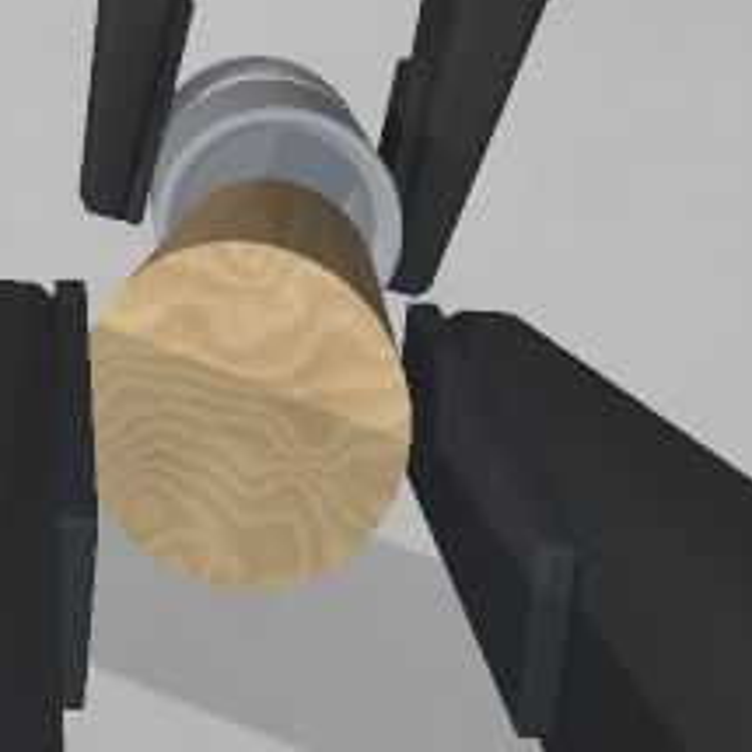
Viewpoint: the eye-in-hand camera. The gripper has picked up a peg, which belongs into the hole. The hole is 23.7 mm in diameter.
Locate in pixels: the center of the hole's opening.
(278, 229)
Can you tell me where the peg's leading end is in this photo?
(268, 287)
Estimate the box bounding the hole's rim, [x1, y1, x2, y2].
[180, 133, 377, 324]
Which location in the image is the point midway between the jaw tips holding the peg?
(239, 360)
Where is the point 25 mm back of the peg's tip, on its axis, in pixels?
(258, 330)
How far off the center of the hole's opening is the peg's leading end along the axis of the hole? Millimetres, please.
30.2 mm
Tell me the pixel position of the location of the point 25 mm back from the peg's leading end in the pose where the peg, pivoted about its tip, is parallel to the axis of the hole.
(299, 397)
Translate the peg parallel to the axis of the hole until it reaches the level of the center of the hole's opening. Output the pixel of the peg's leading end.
(241, 195)
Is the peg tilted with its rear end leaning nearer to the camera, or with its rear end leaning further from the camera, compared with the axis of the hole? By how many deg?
nearer, 14.4°
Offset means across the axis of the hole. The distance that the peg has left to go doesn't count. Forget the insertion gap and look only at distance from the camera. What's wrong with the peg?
Too close to the camera.
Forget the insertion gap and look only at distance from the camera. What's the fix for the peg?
Move it away from the camera.
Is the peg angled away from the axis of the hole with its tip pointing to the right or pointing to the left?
right
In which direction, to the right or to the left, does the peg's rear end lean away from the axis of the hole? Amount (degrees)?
left, 3.7°
